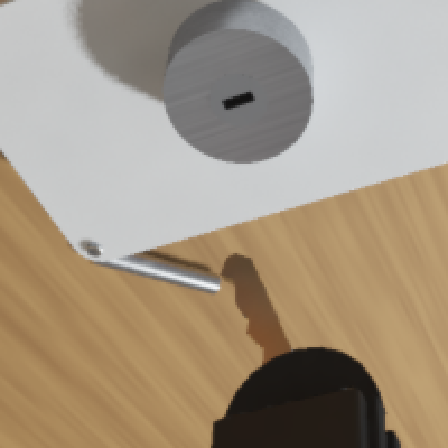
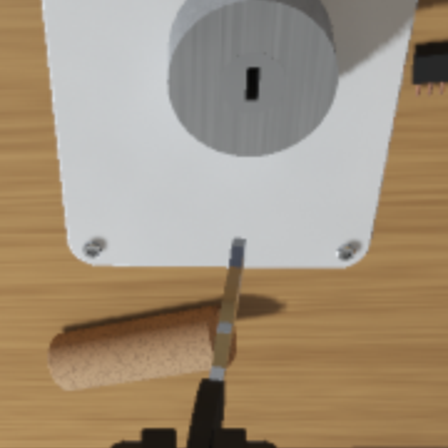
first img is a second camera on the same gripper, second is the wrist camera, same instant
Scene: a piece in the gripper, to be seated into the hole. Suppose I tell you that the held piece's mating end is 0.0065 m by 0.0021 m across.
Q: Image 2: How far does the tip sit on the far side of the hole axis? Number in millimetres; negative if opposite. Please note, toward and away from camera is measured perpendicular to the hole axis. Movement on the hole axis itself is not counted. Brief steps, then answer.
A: Image 2: tip at (240, 241), hole at (252, 83)
Image 1: tip at (233, 258), hole at (238, 100)
Let g be the gap along the axis, d the offset away from image 2's camera, and s the offset to the right in image 2
s ≈ -3.6 mm
In image 2 it looks 23.1 mm out along the axis: 0.52 g + 0.85 d + 0.01 s = 23.1
In image 1 it looks 27.5 mm out along the axis: 0.54 g - 0.46 d - 0.7 s = 27.5
Solving: g = 45.7 mm, d = -0.7 mm
Final answer: -0.7

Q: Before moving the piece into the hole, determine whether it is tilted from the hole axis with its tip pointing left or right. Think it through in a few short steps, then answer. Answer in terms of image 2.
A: Tip at (240, 241)
30 mm back along its center line: (211, 413)
If it were straight, that would be at (246, 381)
The difference has a component of 38.5 px left
At about 6.93 px/mm, that's 38.5 / 6.93 = 5.6 mm
Its back end leans asin(5.6 / 30) = 11° that way, so its tip points right
Final answer: Right

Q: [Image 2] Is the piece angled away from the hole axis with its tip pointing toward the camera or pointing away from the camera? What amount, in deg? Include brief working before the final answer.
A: Tip at (240, 241)
30 mm back along its center line: (211, 413)
If it were straight, that would be at (246, 381)
The difference has a component of 38.8 px away from the camera
At about 4.63 px/mm, that's 38.8 / 4.63 = 8.4 mm
Its back end leans asin(8.4 / 30) = 16° that way, so its tip points toward the camera
Final answer: Toward, 16°
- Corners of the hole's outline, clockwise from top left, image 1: (221, 100), (250, 90), (255, 100), (225, 110)
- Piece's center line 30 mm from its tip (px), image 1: (284, 380)
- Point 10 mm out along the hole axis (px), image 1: (236, 128)
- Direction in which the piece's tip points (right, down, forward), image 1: [-0.33, -0.78, 0.54]
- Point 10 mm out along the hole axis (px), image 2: (254, 114)
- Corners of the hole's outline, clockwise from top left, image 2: (247, 66), (260, 66), (258, 100), (245, 100)
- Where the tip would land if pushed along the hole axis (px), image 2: (233, 82)
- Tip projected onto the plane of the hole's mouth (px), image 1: (243, 115)
